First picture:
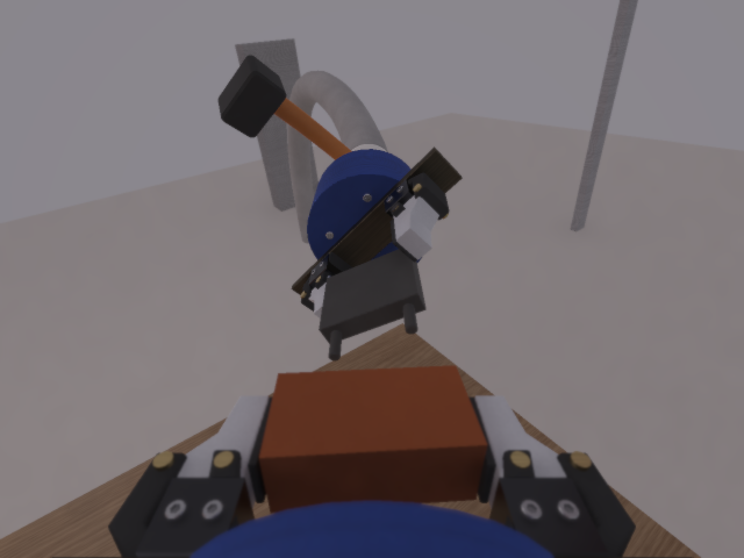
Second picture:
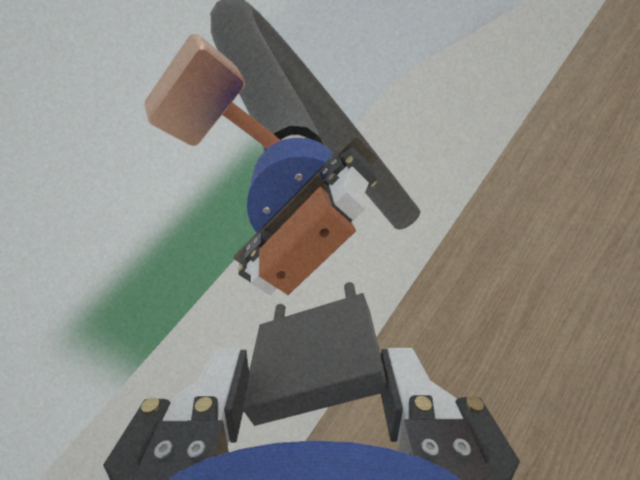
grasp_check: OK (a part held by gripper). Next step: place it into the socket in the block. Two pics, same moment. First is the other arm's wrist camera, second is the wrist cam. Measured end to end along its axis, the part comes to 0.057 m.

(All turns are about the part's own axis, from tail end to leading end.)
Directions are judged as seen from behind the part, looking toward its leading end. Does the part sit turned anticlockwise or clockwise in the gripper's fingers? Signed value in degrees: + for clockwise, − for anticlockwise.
-21
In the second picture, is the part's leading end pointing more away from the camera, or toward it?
away
